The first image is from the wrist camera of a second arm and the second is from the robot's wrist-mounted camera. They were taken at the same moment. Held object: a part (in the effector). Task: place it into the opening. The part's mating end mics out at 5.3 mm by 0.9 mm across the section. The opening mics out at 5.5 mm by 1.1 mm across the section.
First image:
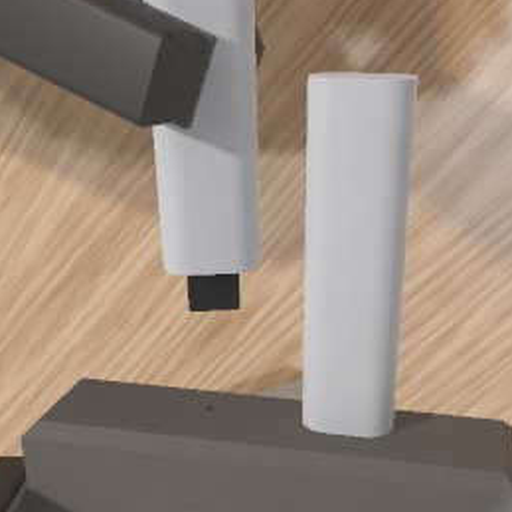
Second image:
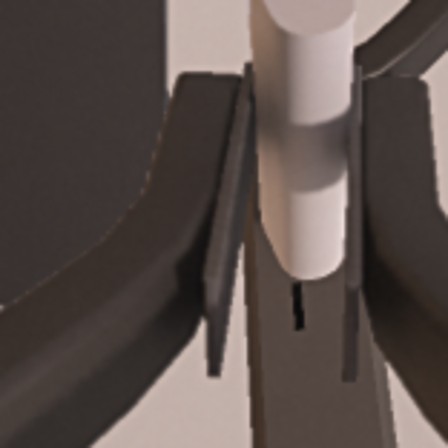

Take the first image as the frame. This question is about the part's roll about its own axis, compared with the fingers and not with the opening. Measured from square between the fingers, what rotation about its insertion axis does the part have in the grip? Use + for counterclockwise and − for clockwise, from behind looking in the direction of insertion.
26°

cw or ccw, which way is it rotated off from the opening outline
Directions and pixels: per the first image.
ccw

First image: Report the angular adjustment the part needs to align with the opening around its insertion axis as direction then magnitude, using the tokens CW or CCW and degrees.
CW 19

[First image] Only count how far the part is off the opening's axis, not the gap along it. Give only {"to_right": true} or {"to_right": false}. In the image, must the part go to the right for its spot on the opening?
{"to_right": true}
